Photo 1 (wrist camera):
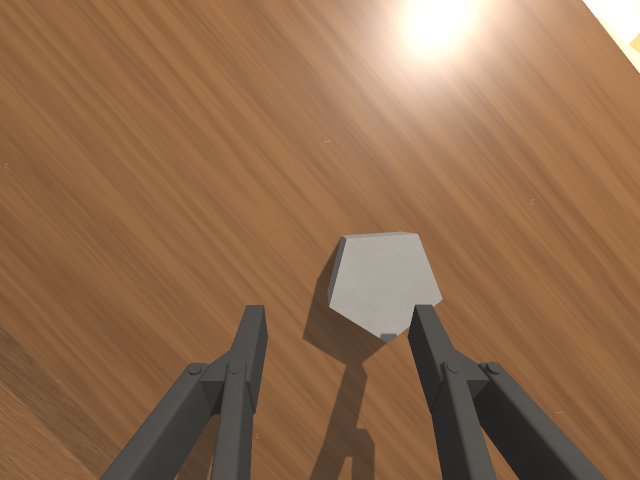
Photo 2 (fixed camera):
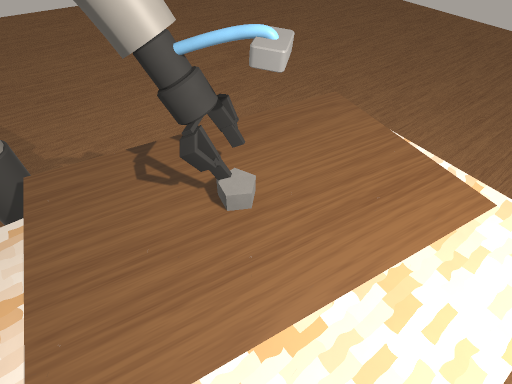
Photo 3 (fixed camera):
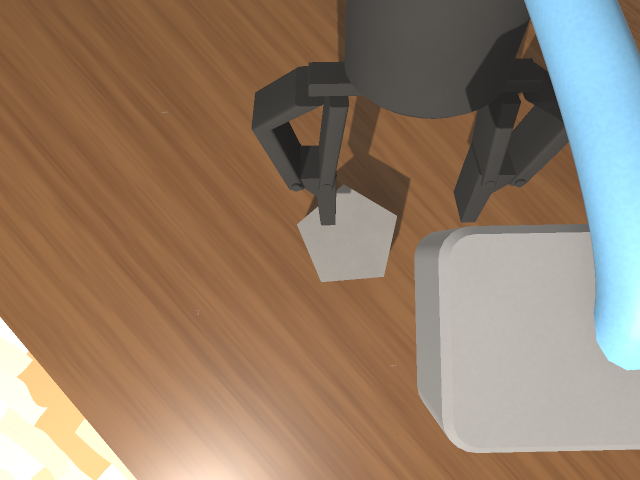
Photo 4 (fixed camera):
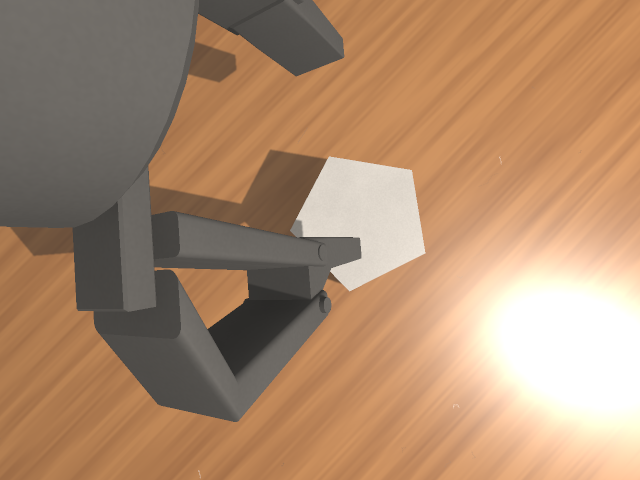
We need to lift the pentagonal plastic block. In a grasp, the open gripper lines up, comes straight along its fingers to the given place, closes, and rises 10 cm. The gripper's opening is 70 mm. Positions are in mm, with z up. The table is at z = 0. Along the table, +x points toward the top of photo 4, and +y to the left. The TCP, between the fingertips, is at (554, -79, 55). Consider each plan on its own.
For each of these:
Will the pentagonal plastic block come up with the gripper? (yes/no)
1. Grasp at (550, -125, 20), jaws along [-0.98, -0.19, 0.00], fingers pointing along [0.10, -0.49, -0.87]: no
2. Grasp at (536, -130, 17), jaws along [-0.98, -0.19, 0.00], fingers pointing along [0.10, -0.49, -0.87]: yes
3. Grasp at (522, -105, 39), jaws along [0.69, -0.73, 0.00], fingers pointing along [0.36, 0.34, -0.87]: no
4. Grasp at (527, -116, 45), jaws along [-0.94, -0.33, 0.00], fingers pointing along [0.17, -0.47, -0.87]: no
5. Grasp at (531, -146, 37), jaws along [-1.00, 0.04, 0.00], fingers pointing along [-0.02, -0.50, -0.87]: no
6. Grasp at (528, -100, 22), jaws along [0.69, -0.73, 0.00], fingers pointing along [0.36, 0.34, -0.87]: yes
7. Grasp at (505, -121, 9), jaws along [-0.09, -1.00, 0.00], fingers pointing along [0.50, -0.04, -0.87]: no
